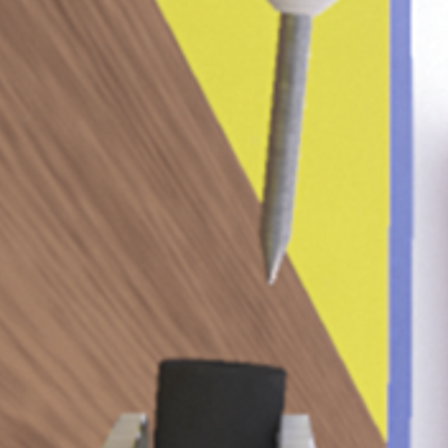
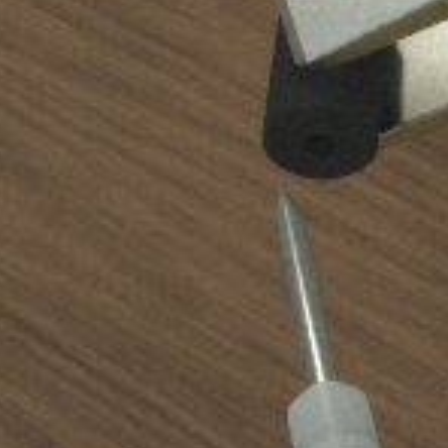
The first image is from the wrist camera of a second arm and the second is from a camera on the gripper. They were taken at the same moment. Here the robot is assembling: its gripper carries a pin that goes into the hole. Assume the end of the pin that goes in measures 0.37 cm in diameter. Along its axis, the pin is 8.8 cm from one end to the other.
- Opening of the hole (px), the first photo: (222, 364)
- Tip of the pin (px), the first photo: (270, 282)
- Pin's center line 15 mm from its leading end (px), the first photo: (282, 155)
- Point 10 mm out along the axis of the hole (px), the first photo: (229, 277)
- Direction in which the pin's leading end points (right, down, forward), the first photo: [-0.10, 0.97, 0.23]
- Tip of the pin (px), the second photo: (282, 188)
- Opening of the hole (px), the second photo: (319, 145)
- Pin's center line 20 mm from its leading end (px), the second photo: (307, 314)
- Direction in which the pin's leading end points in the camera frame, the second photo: [-0.26, -0.80, 0.54]
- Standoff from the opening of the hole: 0.0098 m
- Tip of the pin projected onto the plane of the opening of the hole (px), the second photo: (289, 125)
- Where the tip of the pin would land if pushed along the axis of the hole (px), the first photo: (263, 366)
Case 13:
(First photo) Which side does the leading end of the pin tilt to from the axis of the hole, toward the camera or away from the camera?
Away
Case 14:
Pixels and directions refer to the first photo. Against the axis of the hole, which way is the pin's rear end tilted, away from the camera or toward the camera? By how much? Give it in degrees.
15 degrees toward
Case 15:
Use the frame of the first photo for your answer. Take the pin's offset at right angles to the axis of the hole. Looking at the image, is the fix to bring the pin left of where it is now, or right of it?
The fix is to bring it left.
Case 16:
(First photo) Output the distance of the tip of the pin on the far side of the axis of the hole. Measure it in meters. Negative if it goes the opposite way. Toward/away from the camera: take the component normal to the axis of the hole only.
0.0021
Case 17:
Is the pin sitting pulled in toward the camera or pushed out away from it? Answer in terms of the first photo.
Pushed out away from the camera, 2.1 mm.
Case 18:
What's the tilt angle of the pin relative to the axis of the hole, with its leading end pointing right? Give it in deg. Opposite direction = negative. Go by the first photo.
-1
